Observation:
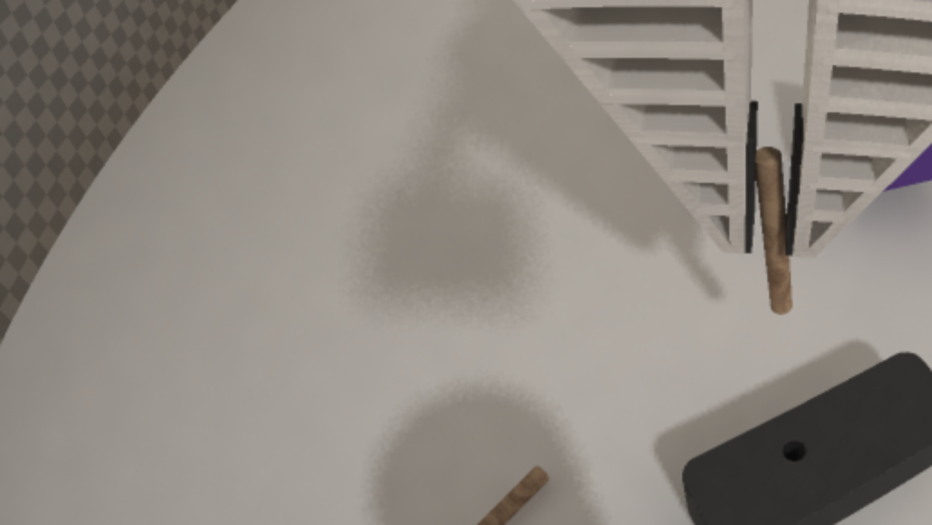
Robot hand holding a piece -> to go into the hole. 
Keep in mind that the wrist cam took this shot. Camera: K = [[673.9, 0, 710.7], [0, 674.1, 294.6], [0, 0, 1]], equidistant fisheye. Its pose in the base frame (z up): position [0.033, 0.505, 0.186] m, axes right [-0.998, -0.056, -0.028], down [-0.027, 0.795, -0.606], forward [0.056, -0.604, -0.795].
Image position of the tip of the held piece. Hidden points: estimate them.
[781, 307]
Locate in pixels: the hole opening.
[794, 450]
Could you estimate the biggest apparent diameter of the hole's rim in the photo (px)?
23
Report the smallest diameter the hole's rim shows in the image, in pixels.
21
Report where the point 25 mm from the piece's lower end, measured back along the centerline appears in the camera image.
[775, 243]
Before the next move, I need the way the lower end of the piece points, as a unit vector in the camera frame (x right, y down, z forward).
[0.13, 0.61, 0.78]
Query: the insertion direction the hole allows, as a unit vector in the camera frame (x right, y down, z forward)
[0.03, 0.61, 0.80]
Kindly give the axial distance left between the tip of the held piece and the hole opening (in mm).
18.5
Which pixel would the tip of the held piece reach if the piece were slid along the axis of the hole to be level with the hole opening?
[777, 345]
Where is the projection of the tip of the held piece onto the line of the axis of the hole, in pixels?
[800, 418]
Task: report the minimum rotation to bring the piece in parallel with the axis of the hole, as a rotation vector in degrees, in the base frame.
[0, -6, 0]
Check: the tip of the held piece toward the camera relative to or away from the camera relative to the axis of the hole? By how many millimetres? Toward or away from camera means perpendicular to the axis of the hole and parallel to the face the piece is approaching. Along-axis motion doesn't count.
31.7 mm away
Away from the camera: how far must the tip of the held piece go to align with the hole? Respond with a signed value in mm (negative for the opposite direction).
-31.7
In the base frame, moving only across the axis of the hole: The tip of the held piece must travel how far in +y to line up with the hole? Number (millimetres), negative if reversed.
32.5
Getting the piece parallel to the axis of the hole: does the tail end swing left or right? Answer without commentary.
Right
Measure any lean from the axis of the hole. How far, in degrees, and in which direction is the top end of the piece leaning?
6.1° to the left
